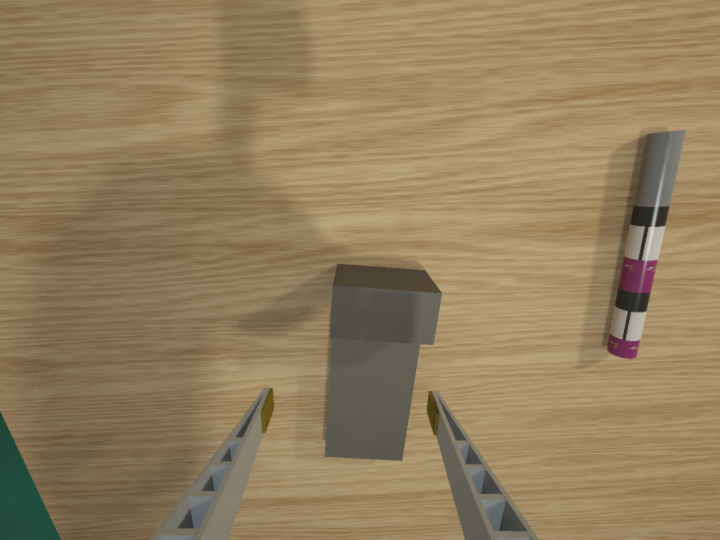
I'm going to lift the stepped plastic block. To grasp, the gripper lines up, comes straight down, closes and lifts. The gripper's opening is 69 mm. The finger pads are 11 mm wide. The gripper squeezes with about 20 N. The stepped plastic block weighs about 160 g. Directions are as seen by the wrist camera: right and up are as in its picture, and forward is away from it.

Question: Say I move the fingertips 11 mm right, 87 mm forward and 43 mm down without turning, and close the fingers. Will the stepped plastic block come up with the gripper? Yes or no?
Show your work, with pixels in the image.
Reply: Open fingertips: [321, 408] and [415, 409]
Their height above the table: 8 mm
Way in: clear.
The fingers overlap it by 8 mm from their tips.
Width at the pads: 57 mm
Once gripped, the pads press on it head-on.
Weight: about 160 g
Center of mass: [374, 354], 49 mm horizontally from the middle of where it's gripped
The pads can hold that.
Answer: Yes

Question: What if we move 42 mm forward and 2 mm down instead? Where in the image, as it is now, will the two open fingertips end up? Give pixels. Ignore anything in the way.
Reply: [294, 371] and [411, 374]

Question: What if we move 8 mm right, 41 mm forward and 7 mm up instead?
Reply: [306, 356] and [425, 358]

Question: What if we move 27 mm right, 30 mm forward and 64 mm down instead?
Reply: [338, 493] and [465, 494]

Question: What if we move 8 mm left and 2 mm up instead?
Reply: [256, 393] and [409, 396]
